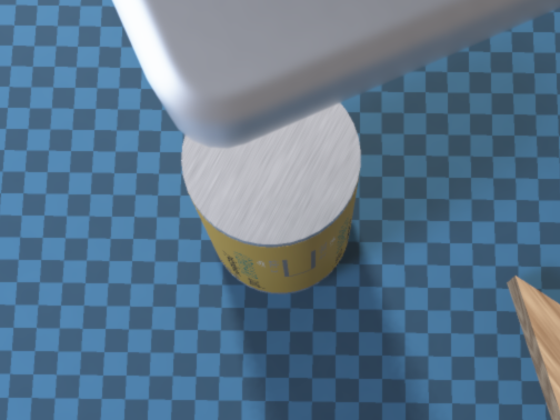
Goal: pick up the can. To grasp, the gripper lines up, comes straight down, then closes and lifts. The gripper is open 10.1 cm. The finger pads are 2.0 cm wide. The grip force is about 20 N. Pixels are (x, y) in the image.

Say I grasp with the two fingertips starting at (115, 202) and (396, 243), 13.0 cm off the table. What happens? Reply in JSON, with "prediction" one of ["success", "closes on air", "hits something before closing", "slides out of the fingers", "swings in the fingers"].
{"prediction": "closes on air"}
